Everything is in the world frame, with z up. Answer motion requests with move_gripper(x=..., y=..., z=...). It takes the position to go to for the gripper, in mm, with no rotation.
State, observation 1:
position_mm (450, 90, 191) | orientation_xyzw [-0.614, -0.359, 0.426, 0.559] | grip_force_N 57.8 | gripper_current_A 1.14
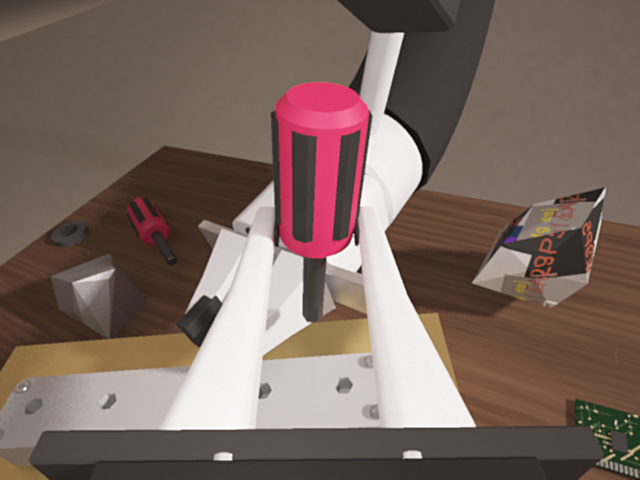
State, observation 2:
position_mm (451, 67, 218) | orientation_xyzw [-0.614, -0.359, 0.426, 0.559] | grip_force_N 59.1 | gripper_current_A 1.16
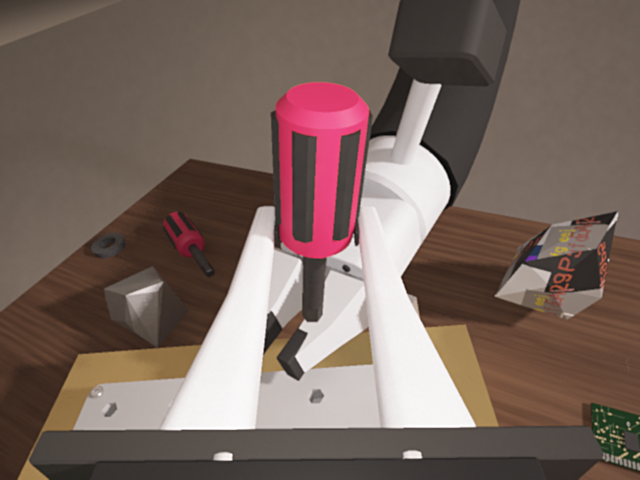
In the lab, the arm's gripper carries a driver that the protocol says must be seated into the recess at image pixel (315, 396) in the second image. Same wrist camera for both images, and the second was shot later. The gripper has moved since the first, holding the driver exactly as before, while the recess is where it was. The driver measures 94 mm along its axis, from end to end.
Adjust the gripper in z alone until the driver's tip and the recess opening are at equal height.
move_gripper(x=451, y=67, z=154)
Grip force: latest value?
59.1 N
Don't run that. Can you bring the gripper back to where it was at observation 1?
move_gripper(x=450, y=90, z=191)
